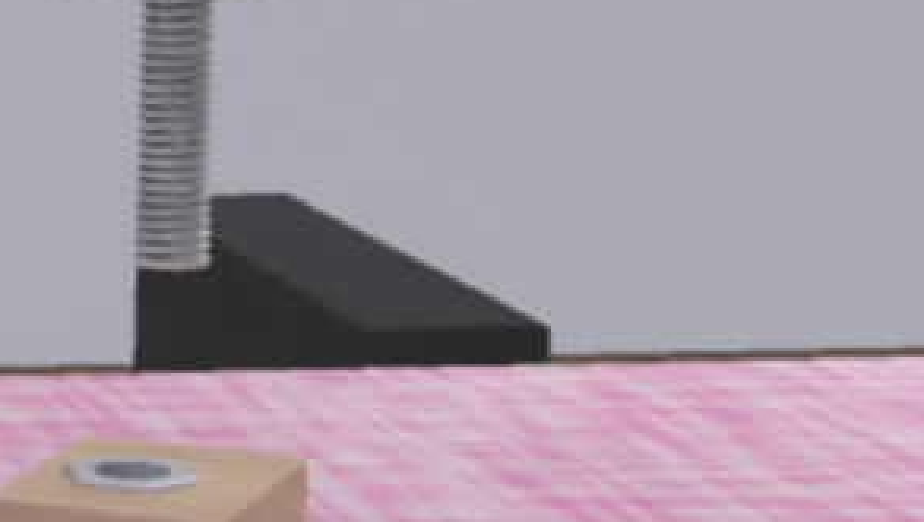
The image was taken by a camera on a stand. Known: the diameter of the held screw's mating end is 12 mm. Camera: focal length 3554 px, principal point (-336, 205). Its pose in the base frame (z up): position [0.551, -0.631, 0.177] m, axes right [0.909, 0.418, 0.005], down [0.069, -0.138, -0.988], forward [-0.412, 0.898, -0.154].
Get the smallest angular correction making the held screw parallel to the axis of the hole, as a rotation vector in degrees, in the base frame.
[0, 0, 0]
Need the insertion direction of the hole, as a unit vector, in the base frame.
[0.00, 0.00, -1.00]
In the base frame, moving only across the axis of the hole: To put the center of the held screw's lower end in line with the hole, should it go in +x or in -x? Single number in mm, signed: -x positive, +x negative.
+5.3
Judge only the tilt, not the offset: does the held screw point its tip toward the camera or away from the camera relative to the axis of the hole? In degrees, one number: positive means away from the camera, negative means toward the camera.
0
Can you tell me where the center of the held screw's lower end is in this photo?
(171, 263)
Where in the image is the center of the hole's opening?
(131, 470)
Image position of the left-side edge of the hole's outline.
(91, 468)
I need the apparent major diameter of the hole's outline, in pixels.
80
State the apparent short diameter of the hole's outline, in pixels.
18
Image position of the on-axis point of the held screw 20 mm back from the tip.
(174, 135)
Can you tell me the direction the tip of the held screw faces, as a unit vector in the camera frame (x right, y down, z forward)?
[0.00, 0.99, 0.15]
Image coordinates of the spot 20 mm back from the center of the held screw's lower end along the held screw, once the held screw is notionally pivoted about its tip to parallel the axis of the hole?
(174, 135)
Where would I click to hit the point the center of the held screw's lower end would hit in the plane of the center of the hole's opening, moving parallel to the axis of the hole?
(165, 472)
